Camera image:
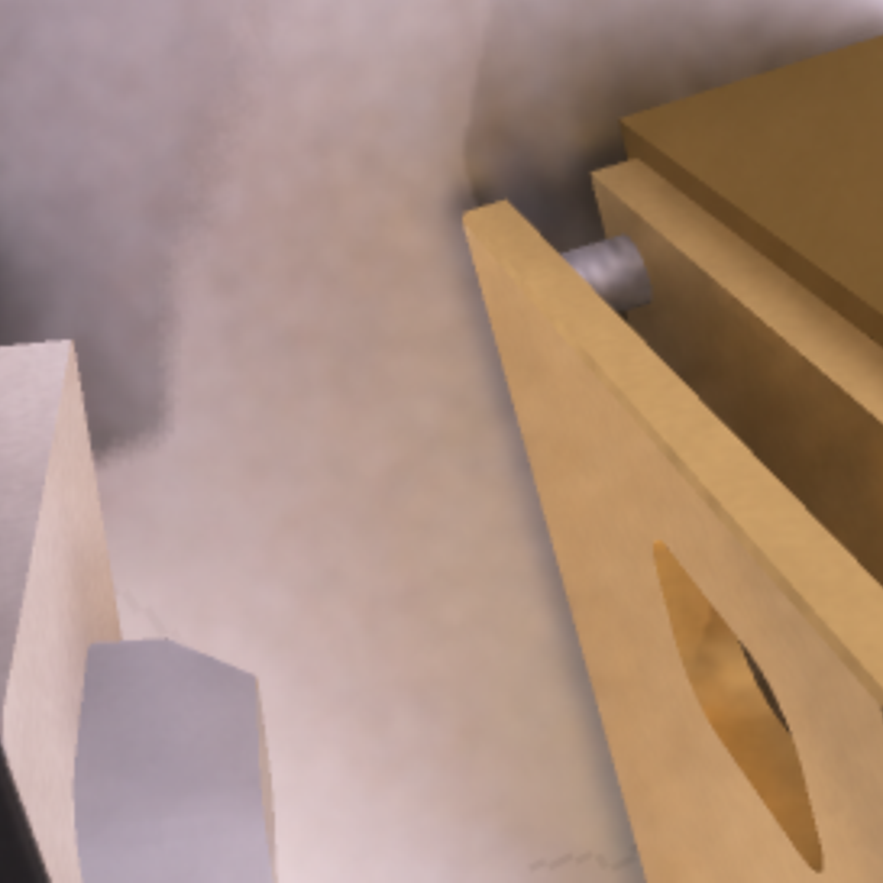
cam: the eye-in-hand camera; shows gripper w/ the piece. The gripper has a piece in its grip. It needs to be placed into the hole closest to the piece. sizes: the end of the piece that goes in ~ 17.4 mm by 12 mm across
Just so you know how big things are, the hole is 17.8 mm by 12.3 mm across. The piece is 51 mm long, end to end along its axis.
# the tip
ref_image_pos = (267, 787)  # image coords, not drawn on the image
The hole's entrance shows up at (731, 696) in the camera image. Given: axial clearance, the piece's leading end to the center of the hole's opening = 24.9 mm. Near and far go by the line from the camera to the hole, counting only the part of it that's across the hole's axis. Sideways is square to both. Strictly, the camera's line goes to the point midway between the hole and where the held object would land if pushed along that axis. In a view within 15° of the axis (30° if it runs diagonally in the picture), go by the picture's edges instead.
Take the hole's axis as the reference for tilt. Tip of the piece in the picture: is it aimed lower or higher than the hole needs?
lower
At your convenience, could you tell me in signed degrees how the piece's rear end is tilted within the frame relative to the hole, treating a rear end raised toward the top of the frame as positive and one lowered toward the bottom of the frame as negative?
+12°
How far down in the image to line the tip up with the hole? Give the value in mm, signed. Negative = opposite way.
2.1
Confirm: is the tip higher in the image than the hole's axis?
yes
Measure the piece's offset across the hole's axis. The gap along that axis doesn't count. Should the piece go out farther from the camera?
No
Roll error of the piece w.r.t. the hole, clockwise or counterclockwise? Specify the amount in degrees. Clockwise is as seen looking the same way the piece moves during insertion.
counterclockwise, 1°
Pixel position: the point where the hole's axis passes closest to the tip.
(277, 827)
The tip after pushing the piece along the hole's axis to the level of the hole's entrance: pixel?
(704, 660)
